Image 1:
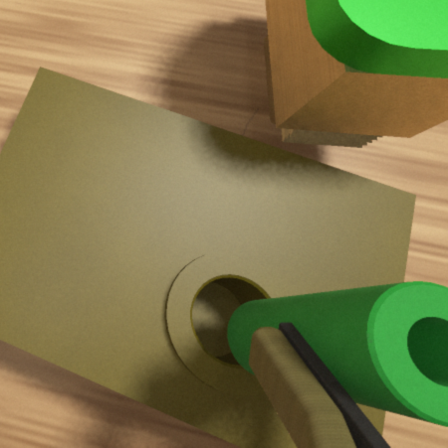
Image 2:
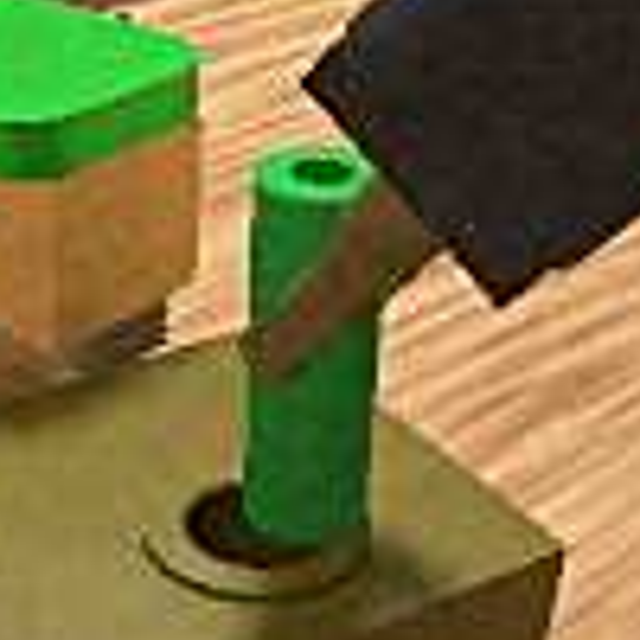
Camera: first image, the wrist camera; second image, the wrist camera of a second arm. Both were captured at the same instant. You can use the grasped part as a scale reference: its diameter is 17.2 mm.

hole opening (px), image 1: (235, 320)
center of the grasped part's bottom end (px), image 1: (264, 338)
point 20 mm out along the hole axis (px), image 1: (274, 322)
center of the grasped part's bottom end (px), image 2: (304, 508)
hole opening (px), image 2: (256, 521)
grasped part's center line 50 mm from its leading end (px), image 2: (322, 182)
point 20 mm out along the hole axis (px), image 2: (265, 400)
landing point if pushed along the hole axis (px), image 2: (304, 511)
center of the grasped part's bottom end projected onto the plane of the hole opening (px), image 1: (264, 338)

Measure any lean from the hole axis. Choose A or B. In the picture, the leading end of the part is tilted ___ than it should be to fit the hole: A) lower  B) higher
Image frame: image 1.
A

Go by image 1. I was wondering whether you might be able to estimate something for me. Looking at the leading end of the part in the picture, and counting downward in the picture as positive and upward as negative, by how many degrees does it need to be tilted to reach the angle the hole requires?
-2°

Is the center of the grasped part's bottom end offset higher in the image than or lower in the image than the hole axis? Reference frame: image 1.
lower

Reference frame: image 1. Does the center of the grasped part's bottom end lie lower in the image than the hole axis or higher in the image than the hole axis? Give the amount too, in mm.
lower, 3 mm

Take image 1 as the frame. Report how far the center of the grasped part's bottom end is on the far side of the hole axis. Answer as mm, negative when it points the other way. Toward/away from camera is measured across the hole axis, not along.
7

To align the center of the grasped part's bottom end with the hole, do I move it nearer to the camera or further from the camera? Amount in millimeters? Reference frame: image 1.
nearer, 7 mm

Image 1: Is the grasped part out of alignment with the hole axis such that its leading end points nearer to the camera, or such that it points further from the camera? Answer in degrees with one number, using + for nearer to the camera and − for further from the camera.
-1

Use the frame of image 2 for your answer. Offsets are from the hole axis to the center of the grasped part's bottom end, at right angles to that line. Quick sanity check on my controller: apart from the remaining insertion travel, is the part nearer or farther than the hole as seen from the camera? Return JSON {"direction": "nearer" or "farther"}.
{"direction": "farther"}

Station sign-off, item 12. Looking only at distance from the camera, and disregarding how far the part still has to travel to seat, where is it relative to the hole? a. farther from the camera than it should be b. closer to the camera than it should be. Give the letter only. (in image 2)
a
